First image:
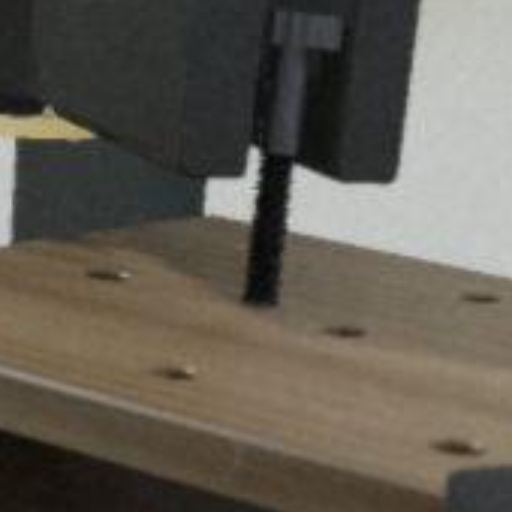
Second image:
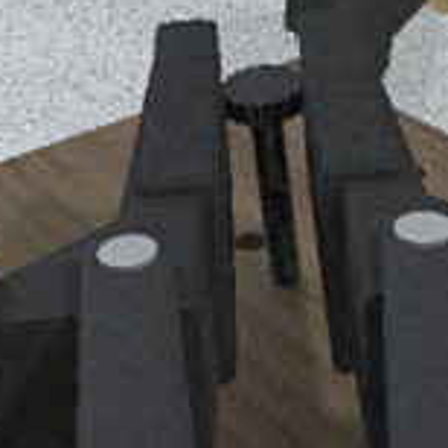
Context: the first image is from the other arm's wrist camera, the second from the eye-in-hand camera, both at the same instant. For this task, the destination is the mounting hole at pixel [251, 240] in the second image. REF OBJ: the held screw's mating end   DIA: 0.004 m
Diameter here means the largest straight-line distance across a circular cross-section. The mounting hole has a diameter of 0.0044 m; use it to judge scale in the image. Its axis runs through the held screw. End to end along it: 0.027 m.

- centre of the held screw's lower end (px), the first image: (260, 303)
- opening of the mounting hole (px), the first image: (340, 330)
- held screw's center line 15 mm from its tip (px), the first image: (278, 147)
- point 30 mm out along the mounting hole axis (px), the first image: (381, 2)
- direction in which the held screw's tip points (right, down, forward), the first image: [-0.10, 0.95, 0.29]
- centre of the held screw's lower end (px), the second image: (285, 278)
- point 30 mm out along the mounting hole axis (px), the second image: (233, 26)
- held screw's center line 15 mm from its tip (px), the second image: (273, 176)
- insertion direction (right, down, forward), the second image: [0.06, 0.90, 0.44]
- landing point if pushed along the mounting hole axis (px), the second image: (285, 280)
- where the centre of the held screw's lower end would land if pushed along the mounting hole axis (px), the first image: (259, 306)
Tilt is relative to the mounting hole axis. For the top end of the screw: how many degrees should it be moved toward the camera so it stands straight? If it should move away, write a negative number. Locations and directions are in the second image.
-3.9°
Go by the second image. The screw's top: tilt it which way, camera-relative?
Away from the camera.
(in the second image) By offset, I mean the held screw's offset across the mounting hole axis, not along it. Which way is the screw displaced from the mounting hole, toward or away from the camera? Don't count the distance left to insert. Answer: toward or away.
toward
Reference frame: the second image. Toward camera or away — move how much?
10.0 mm away from the camera.
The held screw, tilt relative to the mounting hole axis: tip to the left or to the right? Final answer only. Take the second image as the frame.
right
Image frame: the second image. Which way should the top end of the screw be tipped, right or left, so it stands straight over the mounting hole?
It should be tipped right.
